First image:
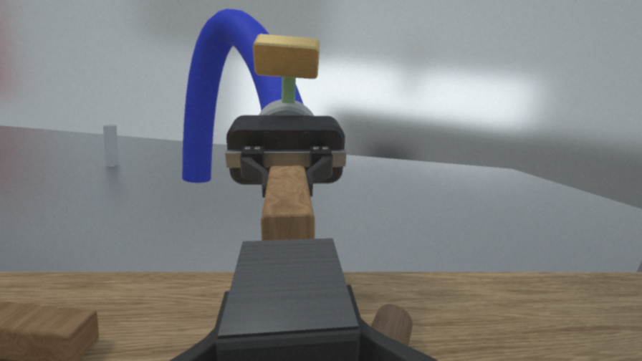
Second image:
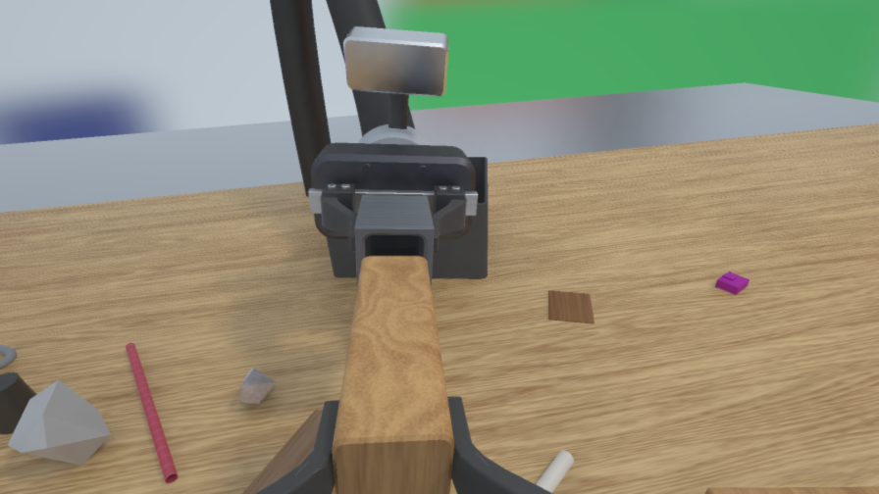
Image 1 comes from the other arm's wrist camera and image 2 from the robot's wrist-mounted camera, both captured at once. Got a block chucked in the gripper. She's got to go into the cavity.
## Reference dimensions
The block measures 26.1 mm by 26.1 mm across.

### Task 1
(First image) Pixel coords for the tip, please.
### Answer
[288, 239]
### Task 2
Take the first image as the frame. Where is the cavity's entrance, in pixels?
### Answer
[289, 277]
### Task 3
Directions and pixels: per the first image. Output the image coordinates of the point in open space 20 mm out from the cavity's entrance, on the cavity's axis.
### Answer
[288, 251]
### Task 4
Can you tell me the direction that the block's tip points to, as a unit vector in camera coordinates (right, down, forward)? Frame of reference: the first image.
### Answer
[0.11, 0.32, -0.94]
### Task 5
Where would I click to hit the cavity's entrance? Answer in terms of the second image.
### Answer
[394, 263]
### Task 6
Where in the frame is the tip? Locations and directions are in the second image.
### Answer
[394, 284]
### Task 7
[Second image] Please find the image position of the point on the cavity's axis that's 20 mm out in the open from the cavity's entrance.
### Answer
[394, 285]
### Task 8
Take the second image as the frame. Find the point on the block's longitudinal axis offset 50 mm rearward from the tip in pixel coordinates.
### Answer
[394, 368]
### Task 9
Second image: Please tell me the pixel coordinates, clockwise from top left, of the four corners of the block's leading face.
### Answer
[363, 257], [425, 257], [423, 308], [365, 309]
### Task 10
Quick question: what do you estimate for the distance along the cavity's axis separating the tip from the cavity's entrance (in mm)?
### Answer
25.2 mm
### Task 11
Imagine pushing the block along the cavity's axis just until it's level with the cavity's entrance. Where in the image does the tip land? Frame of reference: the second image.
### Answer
[394, 256]
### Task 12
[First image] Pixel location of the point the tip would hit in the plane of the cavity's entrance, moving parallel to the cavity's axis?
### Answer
[288, 269]
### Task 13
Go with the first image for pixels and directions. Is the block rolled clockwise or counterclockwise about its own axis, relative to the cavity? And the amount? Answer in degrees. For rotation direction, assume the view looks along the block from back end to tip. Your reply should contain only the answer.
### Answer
0 deg
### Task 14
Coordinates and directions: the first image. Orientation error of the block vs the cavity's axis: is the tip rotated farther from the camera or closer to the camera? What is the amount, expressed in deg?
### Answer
0 deg
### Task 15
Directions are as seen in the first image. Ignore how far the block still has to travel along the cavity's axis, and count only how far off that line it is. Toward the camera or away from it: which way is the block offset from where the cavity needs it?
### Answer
Toward
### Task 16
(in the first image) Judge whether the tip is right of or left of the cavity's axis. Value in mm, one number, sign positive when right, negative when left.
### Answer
0.0
